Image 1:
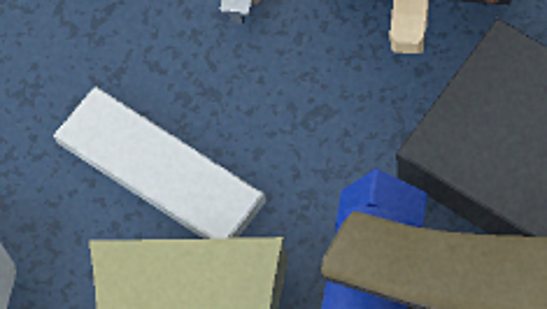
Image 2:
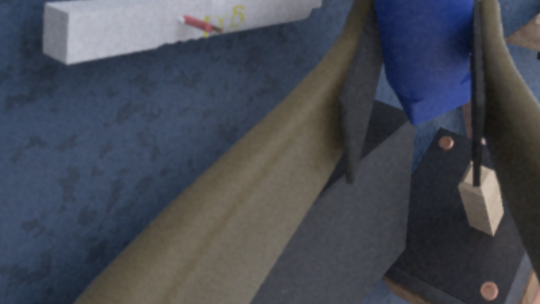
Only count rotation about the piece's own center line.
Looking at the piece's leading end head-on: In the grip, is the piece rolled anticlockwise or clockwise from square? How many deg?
28° clockwise

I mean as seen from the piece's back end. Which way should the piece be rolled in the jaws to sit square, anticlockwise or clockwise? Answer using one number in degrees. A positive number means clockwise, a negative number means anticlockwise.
28

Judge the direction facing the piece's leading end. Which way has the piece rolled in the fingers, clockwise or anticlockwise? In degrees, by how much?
28° clockwise

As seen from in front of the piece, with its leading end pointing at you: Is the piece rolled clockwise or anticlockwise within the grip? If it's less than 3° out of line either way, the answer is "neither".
clockwise
